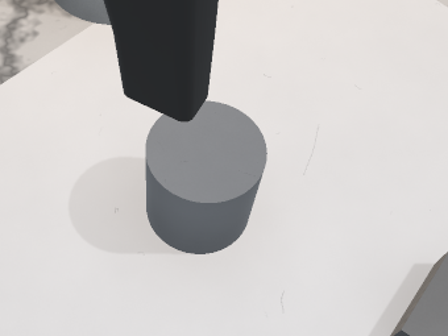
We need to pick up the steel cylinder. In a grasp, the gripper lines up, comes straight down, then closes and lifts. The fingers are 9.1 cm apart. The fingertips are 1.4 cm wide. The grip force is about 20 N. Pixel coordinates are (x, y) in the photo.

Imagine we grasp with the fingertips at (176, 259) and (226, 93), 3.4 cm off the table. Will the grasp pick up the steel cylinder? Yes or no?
Yes
